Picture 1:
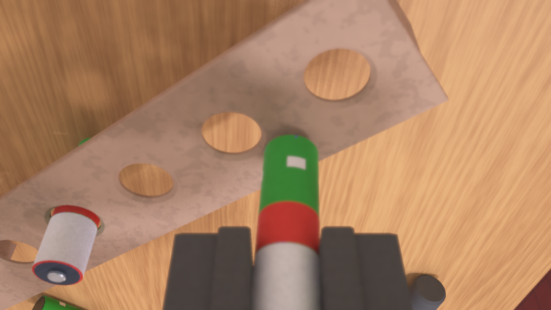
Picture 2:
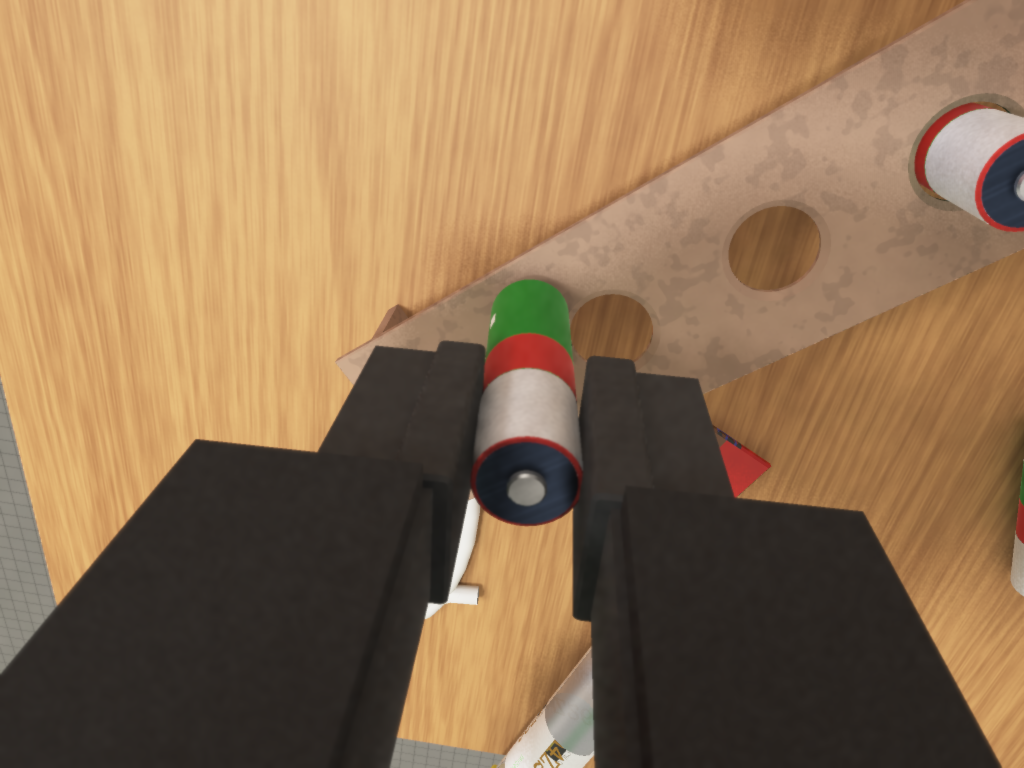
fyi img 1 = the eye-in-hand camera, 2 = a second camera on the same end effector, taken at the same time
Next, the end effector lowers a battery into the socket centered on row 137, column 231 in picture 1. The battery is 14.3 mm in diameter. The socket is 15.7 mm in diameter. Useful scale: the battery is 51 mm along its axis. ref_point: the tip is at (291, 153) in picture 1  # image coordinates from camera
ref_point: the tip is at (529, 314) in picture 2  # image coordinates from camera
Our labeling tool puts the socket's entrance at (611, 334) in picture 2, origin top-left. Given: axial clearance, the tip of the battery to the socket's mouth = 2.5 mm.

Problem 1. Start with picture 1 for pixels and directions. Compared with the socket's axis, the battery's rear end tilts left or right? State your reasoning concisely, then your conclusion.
Tip at (291, 153)
30 mm back along its center line: (287, 250)
If it were straight, that would be at (294, 251)
The difference has a component of 6.8 px left
At about 4.52 px/mm, that's 6.8 / 4.52 = 1.5 mm
Its rear end leans asin(1.5 / 30) = 3° that way, so its tip points right
Answer: Left
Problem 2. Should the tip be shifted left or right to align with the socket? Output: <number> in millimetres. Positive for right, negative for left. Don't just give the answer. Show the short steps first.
Tip at (291, 153), socket at (231, 137)
Gap along the axis ≈ 2.5 mm
Pushed straight in, it lands at (291, 146)
Its miss has a component of 60.0 px right
Scale that way ≈ 3.79 px/mm
Offset = 60.0 / 3.79 = 15.8 mm
Answer: -15.8
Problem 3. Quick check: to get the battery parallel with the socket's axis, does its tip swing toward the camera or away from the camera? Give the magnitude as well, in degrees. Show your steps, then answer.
If it were straight, the battery would be seen about 47° from end-on
It's seen about 45° from end-on
Its rear end leans 47 - 45 = 2° toward the camera, so its tip points away from the camera
Answer: Toward, 2°
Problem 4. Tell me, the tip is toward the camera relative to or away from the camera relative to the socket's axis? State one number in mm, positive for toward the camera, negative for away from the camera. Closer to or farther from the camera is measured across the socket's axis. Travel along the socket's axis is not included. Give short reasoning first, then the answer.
Picture 1: tip at (291, 153), socket at (231, 137)
Picture 2: tip at (529, 314), socket at (611, 334)
Let g be the gap along the axis, d the offset away from picture 1's camera, and s the offset to the right in picture 1
s ≈ 15.8 mm
In picture 1 it looks 2.8 mm out along the axis: 0.71 g + 0.71 d - 0.06 s = 2.8
In picture 2 it looks -5.4 mm out along the axis: 0.43 g - 0.87 d - 0.25 s = -5.4
Solving: g = 2.4 mm, d = 2.9 mm
Answer: -2.9
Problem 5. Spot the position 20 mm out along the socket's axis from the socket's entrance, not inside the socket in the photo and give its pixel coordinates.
(225, 197)
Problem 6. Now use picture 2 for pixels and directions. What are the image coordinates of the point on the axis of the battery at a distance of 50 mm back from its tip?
(526, 485)
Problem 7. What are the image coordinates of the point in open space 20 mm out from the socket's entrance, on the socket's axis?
(616, 386)
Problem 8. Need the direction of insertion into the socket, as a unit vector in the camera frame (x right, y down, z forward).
[0.08, -0.49, 0.87]
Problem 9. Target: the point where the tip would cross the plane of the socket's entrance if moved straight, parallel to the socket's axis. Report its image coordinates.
(530, 309)
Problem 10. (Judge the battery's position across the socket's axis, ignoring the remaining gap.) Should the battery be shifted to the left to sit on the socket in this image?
No
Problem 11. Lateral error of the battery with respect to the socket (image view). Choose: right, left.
Left
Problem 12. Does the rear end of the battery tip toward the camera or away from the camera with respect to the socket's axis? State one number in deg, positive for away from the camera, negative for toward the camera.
1
